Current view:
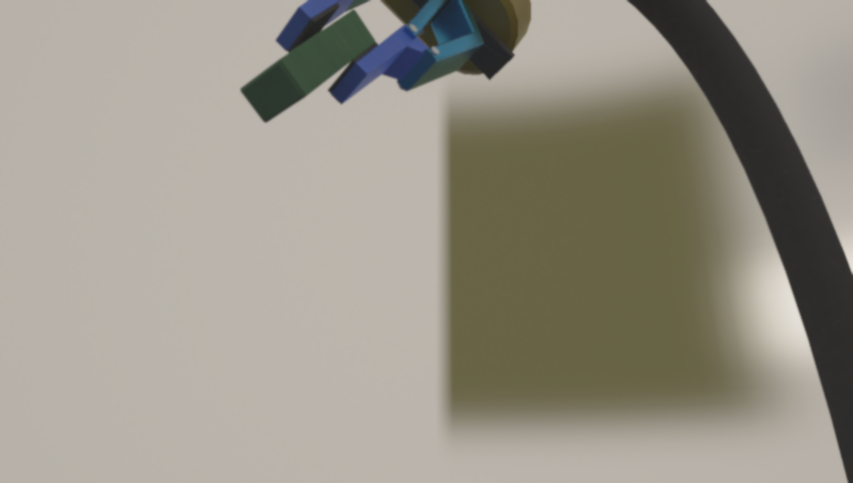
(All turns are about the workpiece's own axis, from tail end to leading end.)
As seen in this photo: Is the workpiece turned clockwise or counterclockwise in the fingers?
Clockwise
